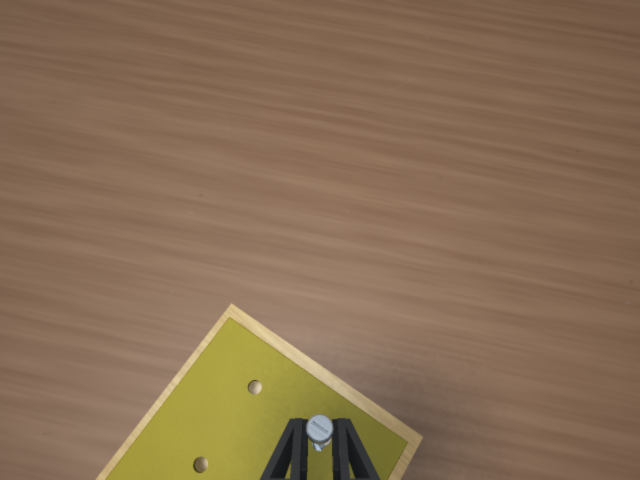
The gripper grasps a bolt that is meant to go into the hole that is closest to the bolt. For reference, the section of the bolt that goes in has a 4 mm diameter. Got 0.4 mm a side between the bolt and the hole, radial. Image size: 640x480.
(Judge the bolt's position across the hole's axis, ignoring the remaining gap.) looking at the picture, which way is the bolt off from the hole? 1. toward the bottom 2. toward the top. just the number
1
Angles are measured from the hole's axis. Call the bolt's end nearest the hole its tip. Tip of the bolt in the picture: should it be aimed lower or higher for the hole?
higher
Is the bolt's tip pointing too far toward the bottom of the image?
Yes
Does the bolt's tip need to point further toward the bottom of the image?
No
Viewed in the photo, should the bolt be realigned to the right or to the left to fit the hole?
Right
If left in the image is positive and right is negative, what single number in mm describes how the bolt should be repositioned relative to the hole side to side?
-2.0 mm
